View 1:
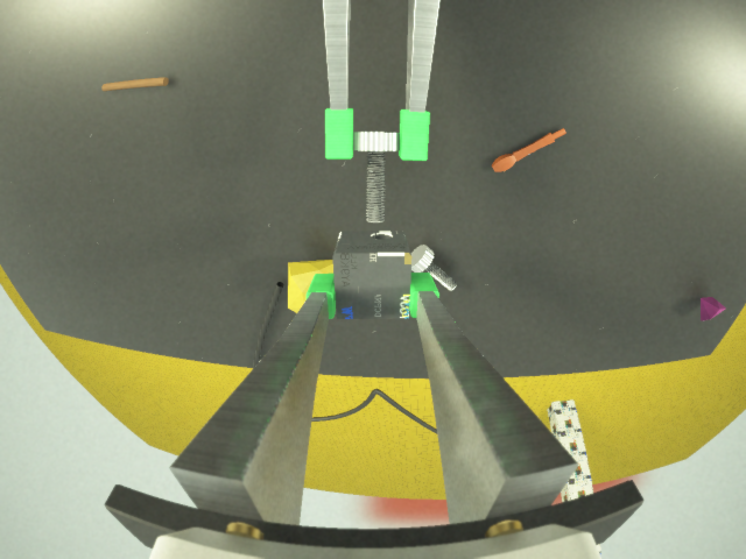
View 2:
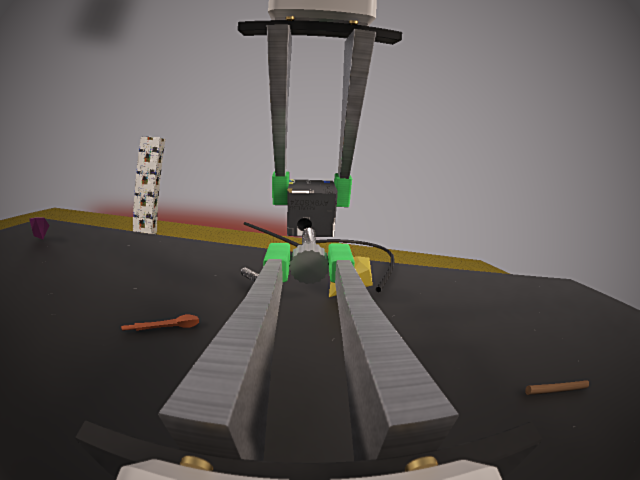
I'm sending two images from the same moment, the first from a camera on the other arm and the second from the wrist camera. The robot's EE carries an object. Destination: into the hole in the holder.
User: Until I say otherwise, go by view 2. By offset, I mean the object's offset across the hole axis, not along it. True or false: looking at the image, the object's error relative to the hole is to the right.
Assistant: True

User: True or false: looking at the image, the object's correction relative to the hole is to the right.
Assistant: False

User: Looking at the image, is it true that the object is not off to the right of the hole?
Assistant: No

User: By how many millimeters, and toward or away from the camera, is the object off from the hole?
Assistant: 3.2 mm away from the camera.

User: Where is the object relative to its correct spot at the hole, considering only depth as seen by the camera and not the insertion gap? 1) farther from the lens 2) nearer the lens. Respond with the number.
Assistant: 1
